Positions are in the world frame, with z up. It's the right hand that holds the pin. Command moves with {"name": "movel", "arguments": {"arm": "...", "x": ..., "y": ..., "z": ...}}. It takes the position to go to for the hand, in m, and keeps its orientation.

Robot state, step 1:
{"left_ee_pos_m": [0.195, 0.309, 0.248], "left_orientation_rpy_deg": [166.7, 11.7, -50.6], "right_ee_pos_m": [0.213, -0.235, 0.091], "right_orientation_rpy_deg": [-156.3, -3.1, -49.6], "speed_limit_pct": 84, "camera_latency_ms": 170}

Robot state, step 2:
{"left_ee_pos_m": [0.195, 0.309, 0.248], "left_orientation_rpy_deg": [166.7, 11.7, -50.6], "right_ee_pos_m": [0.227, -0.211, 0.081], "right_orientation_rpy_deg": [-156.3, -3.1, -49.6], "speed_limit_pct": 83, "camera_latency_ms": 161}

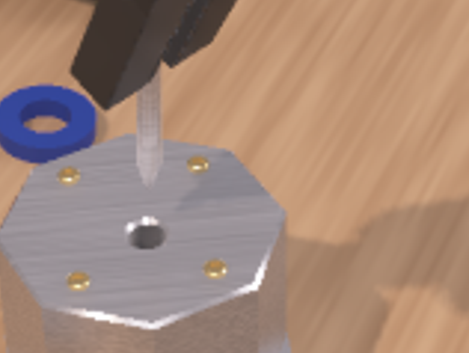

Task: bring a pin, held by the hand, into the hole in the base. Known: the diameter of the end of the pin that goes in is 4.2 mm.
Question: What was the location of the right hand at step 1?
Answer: [0.213, -0.235, 0.091]
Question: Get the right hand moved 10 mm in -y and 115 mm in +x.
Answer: {"name": "movel", "arguments": {"arm": "right", "x": 0.342, "y": -0.221, "z": 0.081}}
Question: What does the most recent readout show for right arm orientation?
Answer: [-156.3, -3.1, -49.6]
